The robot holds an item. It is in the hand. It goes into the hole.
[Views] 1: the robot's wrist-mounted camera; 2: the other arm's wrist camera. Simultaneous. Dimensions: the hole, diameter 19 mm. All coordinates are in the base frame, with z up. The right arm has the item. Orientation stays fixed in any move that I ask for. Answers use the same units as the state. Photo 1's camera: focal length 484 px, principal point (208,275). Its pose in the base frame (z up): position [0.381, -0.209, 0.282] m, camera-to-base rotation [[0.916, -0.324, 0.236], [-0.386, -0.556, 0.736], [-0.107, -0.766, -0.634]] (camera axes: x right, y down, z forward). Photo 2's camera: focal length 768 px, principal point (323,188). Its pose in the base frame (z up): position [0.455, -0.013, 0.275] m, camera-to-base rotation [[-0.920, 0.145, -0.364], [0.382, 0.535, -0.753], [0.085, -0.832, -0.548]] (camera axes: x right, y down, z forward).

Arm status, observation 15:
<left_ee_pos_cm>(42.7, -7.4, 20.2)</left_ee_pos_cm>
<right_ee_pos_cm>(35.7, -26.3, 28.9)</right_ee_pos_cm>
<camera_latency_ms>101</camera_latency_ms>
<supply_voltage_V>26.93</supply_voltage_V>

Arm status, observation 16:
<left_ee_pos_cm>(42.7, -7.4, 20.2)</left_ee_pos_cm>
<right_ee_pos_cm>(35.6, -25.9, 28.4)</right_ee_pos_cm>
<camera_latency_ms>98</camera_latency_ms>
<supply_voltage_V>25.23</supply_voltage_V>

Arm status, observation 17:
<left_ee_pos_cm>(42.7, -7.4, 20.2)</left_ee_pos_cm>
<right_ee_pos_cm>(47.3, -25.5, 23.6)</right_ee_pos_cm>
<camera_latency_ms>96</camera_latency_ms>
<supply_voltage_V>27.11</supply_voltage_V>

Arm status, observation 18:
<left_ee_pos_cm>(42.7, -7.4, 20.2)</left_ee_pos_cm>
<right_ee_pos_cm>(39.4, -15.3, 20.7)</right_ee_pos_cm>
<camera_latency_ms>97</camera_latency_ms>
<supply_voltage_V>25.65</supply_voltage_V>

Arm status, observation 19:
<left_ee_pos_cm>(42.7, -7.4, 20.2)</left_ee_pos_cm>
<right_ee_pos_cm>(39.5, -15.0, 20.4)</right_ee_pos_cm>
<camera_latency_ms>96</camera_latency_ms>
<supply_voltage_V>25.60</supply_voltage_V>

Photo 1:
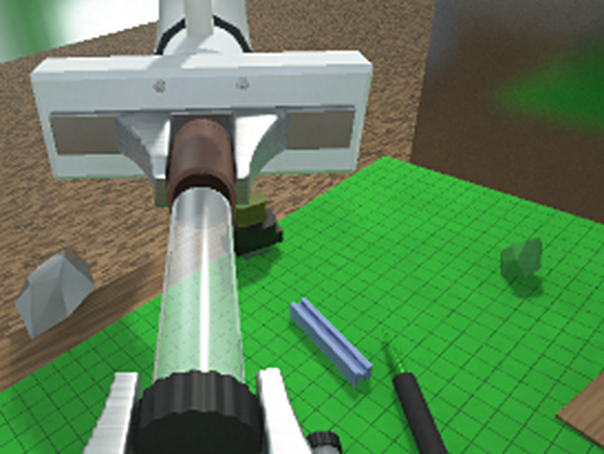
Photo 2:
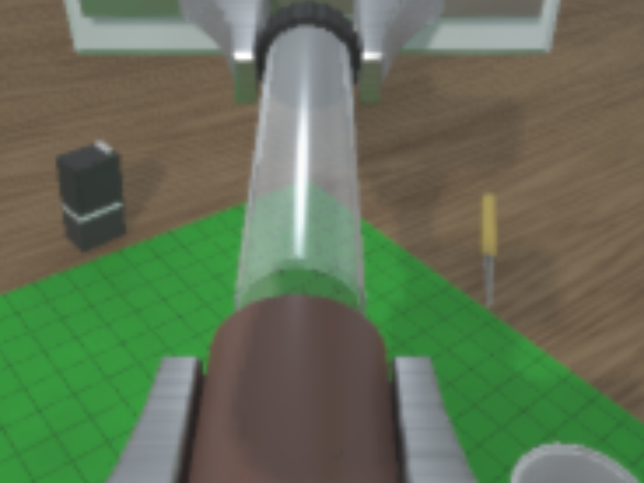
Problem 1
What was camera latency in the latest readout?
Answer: 96 ms

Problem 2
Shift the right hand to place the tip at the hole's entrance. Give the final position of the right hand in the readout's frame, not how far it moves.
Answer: (39.8, -14.3, 20.4)

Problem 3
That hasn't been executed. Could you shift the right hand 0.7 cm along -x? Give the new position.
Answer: (38.8, -15.0, 20.4)

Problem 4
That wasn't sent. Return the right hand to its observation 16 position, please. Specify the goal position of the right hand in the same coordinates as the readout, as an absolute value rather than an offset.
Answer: (35.6, -25.9, 28.4)
